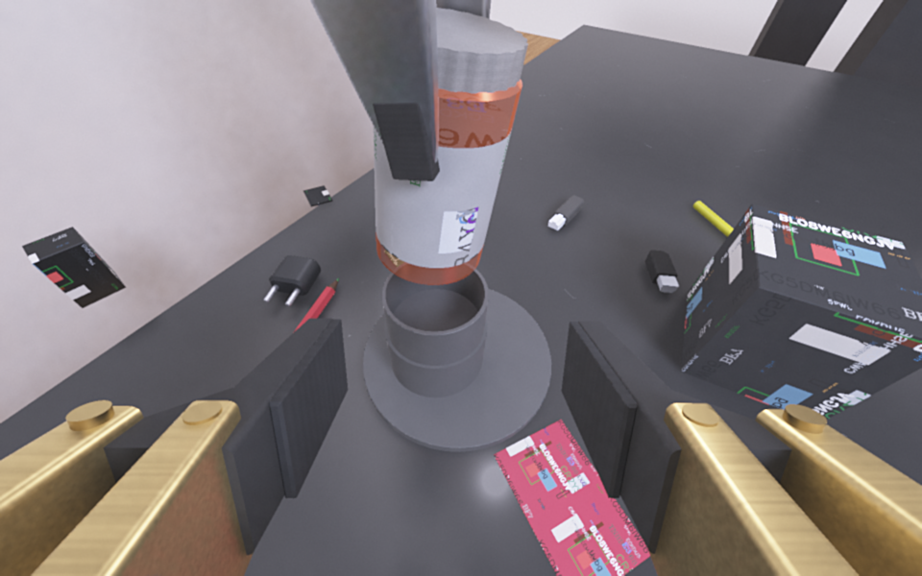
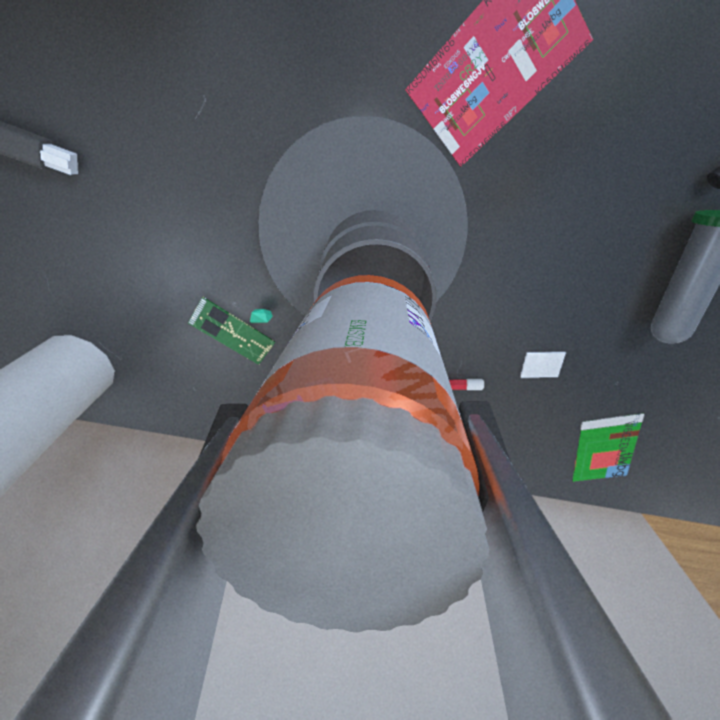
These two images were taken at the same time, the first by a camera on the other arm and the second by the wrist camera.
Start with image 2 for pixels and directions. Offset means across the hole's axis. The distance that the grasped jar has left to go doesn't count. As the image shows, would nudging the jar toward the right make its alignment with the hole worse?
No
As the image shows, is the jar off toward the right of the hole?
No
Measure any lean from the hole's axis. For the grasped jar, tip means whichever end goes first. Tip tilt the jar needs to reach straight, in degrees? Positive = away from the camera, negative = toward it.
-6°
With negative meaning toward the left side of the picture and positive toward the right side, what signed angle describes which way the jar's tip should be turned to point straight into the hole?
-3°
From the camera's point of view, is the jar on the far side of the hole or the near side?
The far side
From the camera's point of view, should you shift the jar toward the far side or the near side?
The near side
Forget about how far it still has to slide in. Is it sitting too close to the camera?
No
